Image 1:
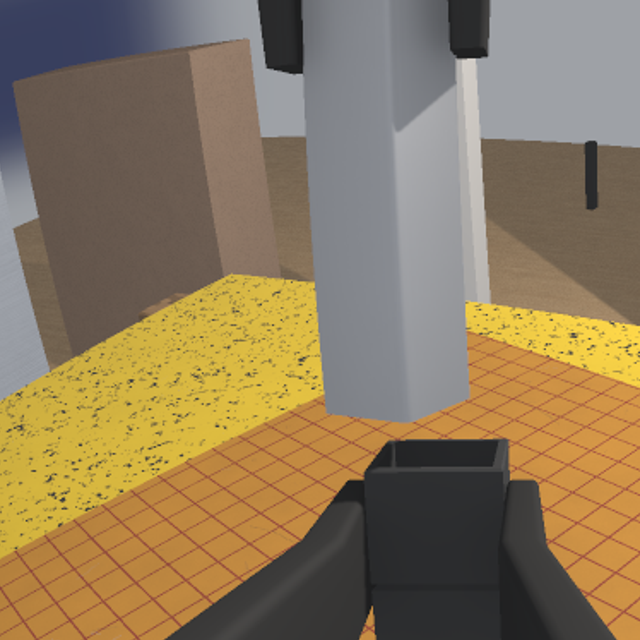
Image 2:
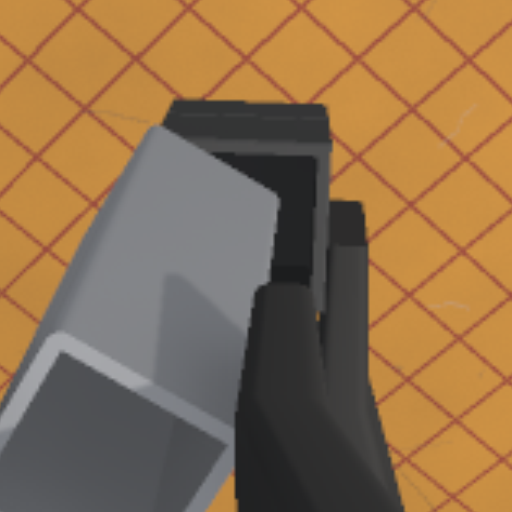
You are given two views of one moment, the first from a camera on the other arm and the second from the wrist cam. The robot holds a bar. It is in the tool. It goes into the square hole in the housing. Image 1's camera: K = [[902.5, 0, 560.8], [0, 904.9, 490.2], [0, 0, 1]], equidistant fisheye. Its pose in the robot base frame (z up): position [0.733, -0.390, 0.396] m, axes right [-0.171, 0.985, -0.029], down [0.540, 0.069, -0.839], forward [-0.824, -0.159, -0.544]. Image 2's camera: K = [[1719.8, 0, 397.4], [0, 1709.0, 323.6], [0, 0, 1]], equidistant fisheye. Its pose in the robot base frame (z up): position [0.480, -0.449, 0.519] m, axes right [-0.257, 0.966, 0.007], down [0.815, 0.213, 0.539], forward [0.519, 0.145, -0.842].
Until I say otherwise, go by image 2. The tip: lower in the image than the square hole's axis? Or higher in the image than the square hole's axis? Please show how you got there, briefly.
Tip at (179, 221), square hole at (240, 226)
Gap along the axis ≈ 8.7 mm
Pushed straight in, it lands at (183, 208)
Its miss has a component of 19.0 px up in the image
Scale that way ≈ 7.06 px/mm
Offset = 19.0 / 7.06 = 2.7 mm
Final answer: Higher
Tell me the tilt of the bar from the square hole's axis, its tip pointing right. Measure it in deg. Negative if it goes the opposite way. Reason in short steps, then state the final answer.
Tip at (179, 221)
50 mm back along its center line: (137, 351)
If it were straight, that would be at (149, 322)
The difference has a component of 13.6 px left
At about 9.47 px/mm, that's 13.6 / 9.47 = 1.4 mm
Its rear end leans asin(1.4 / 50) = 2° that way, so its tip points right
Final answer: 2
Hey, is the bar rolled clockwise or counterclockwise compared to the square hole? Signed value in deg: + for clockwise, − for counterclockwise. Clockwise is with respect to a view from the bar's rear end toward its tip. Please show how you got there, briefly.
Across its tip, its midline runs from (115, 183) to (244, 259)
Matched to the square hole, that would run from (105, 218) to (254, 224)
So it's rolled about 29° clockwise
Final answer: 29
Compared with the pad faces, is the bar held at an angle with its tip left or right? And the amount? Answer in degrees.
Left, 1°
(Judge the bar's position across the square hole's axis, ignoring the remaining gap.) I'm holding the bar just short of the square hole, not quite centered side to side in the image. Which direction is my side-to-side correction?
Rightward.
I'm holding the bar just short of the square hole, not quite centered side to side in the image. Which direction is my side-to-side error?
Leftward.
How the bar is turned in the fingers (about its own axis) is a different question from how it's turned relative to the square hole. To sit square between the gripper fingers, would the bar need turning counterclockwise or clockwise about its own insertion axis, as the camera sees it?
Counterclockwise
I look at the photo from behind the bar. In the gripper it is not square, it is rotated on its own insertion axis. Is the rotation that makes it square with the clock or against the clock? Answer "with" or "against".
against
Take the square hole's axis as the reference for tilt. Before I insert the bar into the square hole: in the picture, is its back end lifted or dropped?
Dropped
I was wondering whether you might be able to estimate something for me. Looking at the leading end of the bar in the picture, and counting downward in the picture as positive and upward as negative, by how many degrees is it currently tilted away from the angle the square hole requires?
-4°
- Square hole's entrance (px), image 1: (440, 453)
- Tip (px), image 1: (398, 404)
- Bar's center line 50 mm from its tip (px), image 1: (382, 130)
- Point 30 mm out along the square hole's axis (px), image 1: (436, 288)
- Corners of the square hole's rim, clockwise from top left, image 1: (394, 441), (499, 440), (492, 466), (375, 467)
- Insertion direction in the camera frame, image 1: [0.00, 0.96, 0.27]
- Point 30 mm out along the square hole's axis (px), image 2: (232, 279)
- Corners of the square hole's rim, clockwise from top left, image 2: (168, 150), (317, 156), (311, 300), (164, 294)
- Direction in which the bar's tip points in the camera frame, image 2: [-0.03, -0.33, 0.94]
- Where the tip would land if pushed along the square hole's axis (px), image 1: (400, 450)
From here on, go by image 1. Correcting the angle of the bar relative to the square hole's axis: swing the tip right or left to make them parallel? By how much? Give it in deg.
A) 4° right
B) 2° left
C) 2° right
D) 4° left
B
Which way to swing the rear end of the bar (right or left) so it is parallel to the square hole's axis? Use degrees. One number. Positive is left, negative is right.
-2
